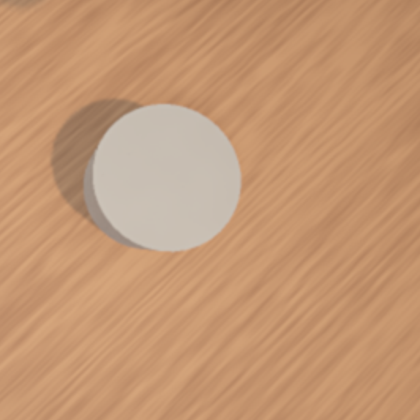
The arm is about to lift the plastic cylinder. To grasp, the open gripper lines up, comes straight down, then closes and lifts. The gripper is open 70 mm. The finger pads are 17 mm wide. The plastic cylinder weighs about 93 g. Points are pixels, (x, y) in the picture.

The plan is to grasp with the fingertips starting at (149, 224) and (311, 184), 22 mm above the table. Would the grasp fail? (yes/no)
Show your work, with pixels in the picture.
Way in: a finger hits the plastic cylinder at (166, 245).
Answer: yes
